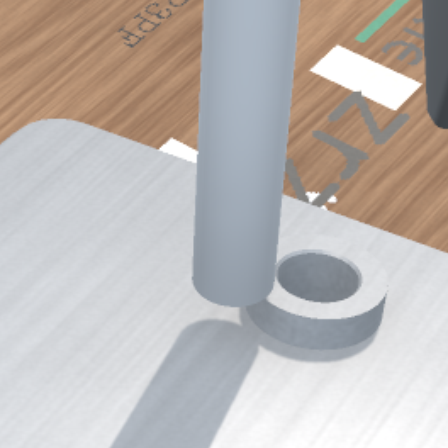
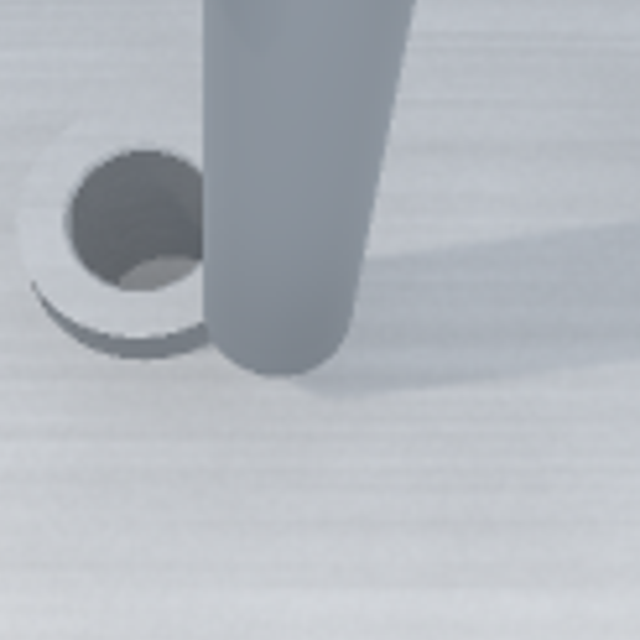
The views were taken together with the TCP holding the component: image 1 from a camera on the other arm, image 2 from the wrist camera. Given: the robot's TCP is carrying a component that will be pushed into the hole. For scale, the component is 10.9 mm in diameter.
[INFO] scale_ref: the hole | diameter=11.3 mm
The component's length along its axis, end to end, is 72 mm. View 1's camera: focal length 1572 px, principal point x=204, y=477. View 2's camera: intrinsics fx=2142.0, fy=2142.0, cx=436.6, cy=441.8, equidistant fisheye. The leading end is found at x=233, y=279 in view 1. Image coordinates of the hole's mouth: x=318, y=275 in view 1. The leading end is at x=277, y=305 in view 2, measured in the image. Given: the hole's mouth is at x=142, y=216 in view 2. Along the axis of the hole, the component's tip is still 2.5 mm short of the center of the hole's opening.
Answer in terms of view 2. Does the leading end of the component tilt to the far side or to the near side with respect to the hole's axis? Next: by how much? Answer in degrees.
1° to the far side
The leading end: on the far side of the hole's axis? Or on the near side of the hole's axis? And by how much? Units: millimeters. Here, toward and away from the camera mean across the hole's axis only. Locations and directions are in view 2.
10.0 mm to the near side
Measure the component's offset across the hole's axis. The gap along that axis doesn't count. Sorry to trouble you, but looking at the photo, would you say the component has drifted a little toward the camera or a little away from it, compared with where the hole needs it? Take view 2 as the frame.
toward
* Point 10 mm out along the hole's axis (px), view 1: x=327, y=214
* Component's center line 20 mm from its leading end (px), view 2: x=288, y=201
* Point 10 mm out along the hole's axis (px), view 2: x=128, y=164
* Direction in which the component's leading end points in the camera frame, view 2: [-0.10, 0.27, 0.96]
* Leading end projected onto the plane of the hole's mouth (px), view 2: x=279, y=317
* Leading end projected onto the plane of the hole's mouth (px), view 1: x=231, y=294
